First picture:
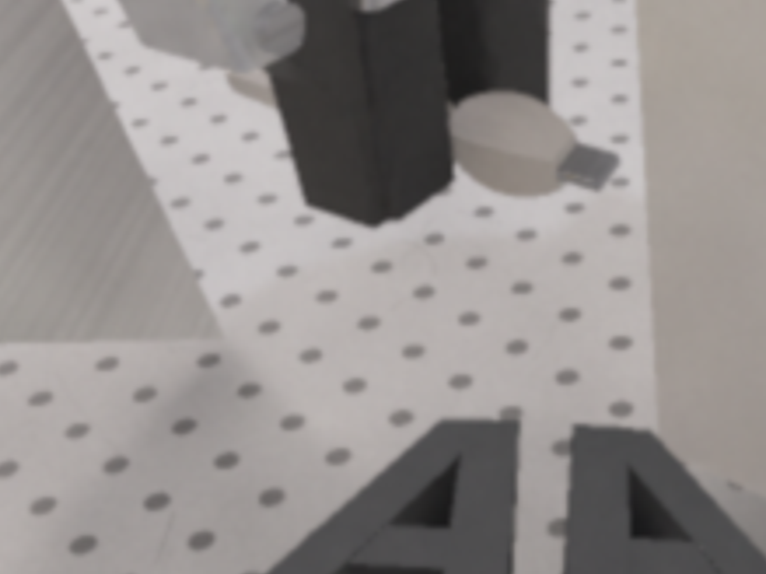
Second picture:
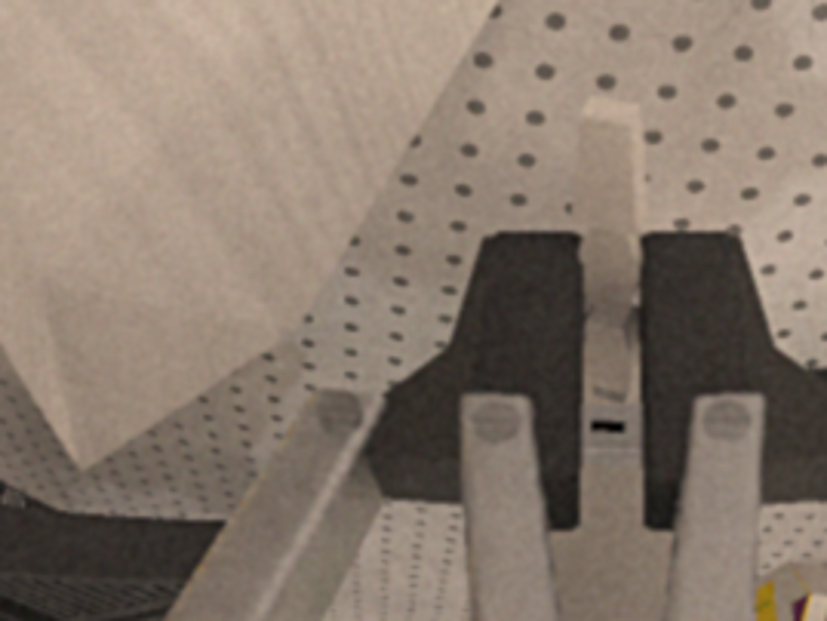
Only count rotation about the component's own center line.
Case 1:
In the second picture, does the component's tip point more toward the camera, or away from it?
Away

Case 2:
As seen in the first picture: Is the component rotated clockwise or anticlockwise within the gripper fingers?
Anticlockwise

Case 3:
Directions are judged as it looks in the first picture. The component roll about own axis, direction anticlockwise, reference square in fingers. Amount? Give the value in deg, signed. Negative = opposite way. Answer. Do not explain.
+18

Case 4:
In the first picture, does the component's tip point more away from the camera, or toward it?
Toward
